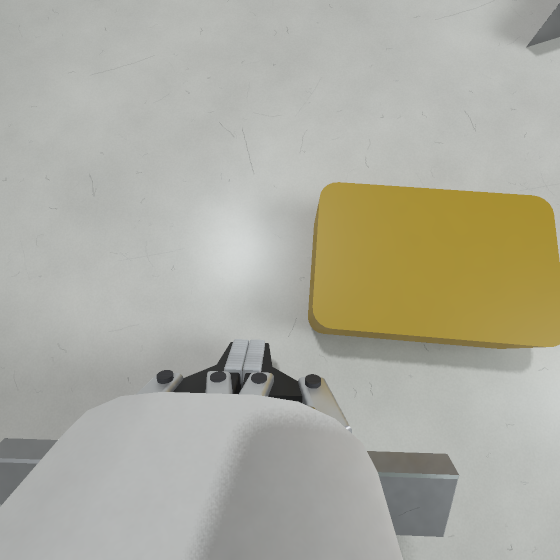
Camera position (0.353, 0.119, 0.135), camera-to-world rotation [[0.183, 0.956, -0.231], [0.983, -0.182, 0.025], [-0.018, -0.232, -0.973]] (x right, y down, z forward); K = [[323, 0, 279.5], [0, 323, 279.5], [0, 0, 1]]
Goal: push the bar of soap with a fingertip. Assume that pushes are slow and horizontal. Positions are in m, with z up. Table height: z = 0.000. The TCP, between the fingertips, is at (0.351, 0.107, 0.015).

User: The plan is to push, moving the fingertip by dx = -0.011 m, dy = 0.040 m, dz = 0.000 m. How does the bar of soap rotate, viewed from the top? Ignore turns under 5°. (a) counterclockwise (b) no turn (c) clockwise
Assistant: b
